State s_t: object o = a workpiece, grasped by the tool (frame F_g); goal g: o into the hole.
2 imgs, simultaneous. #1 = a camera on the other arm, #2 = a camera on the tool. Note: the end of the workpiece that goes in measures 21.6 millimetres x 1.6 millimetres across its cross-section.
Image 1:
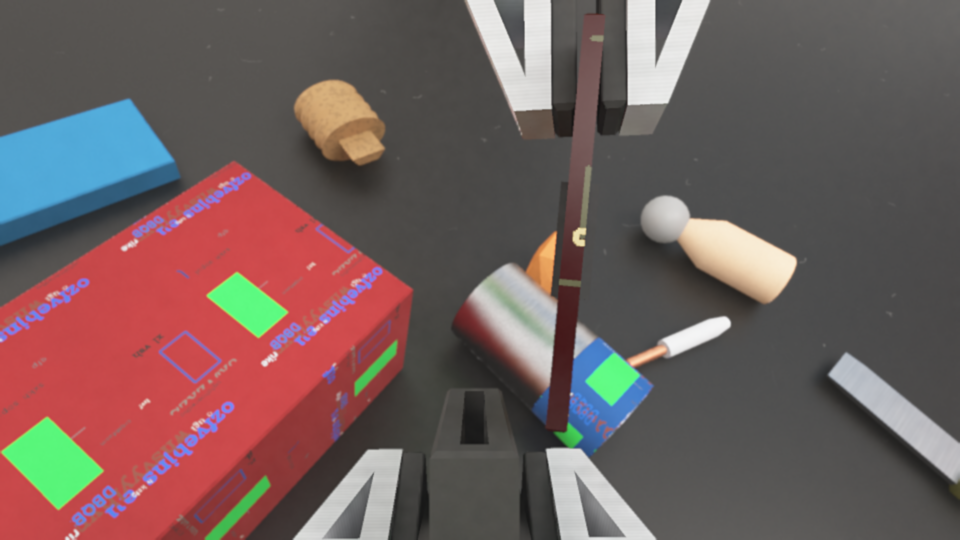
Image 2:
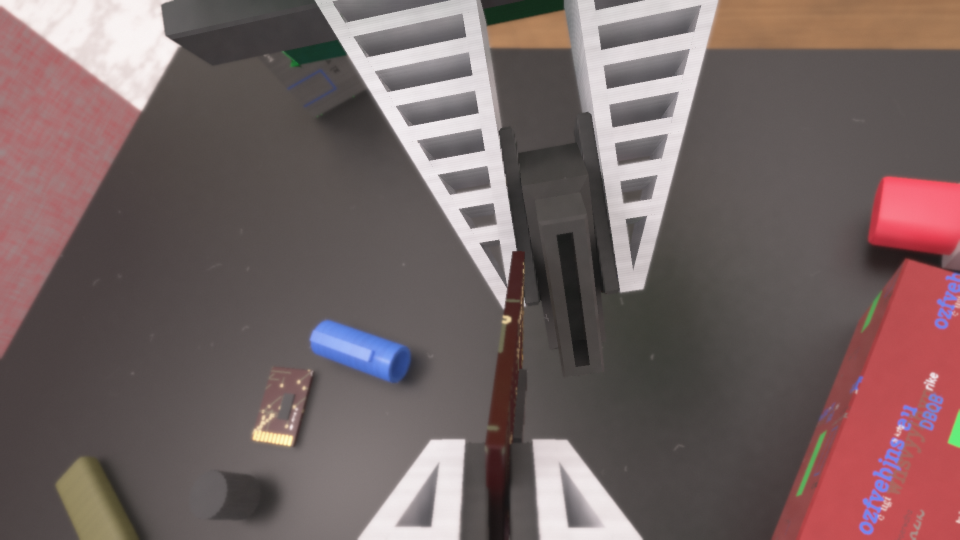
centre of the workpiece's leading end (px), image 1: (559,406)
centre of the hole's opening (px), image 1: (474,412)
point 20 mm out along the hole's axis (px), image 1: (474,193)
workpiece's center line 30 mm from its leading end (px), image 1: (589,86)
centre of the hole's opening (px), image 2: (574,304)
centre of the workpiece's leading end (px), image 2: (517,318)
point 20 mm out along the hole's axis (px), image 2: (596,411)
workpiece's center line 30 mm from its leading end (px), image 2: (497,510)
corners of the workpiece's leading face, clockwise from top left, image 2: (512,250), (525,250), (522,377), (511,376)
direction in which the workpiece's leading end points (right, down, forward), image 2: [0.12, -0.53, 0.84]
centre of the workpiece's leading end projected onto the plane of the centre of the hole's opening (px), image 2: (517,316)
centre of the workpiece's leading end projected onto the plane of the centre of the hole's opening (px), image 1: (559,410)

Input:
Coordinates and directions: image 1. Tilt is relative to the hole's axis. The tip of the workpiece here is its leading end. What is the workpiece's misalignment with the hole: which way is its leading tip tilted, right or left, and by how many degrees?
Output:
Left, 6 degrees

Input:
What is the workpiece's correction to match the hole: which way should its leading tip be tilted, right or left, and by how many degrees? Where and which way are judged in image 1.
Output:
Right, 6 degrees

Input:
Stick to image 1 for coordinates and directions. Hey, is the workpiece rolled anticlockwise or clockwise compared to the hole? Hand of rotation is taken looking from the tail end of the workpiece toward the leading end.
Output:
clockwise

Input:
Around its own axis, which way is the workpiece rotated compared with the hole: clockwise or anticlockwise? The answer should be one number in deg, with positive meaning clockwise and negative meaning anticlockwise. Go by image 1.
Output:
10

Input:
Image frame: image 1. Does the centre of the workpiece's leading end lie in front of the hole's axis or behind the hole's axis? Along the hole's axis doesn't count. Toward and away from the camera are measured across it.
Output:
behind

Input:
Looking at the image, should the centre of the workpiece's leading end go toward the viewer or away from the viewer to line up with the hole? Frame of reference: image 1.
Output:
toward

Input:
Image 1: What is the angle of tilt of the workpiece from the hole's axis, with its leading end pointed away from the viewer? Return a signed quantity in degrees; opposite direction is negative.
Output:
-1

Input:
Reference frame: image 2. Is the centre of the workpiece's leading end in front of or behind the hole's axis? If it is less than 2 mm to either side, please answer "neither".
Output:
neither

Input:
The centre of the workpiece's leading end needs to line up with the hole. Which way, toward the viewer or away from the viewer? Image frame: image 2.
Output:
toward

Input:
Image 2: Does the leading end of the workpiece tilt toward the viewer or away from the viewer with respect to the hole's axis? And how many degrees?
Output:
0°
